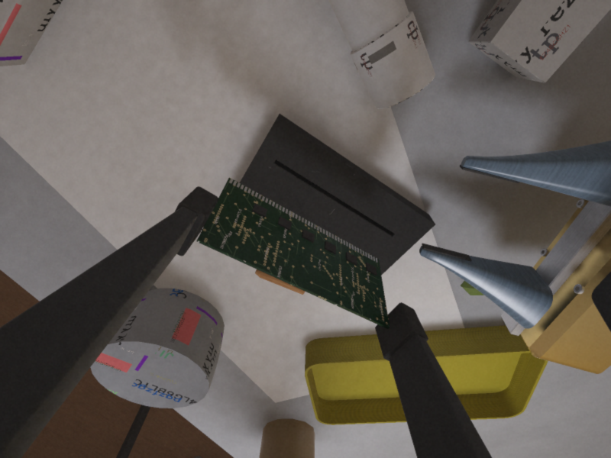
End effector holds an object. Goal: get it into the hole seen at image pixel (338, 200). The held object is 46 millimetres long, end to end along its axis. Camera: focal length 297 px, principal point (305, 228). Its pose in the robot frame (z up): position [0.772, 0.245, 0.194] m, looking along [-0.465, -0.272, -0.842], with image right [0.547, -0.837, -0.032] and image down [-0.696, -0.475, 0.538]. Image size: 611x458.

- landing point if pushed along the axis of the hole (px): (311, 191)

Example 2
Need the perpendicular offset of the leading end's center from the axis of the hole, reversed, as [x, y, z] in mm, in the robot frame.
[4.6, -18.7, 0.0]

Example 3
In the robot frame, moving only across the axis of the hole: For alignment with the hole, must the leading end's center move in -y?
yes
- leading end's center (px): (310, 222)
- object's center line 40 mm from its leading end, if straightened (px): (308, 270)
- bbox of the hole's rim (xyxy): [276, 161, 392, 235]
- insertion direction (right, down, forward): [0.03, -0.54, 0.84]
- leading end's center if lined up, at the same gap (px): (342, 233)

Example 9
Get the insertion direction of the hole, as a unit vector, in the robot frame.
[0.00, 0.00, -1.00]

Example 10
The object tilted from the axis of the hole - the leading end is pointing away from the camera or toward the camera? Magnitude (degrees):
toward, 8 degrees

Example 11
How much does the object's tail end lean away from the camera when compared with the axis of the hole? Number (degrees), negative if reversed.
+8
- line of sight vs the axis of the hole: 27 degrees
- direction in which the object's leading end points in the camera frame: [0.07, -0.65, 0.76]

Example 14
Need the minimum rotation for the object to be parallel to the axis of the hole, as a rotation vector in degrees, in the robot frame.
[-3, 8, 0]

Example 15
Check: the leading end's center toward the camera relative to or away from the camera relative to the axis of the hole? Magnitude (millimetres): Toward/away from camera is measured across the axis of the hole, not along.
toward, 7.9 mm

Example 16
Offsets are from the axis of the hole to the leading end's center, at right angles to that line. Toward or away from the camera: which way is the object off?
Toward the camera
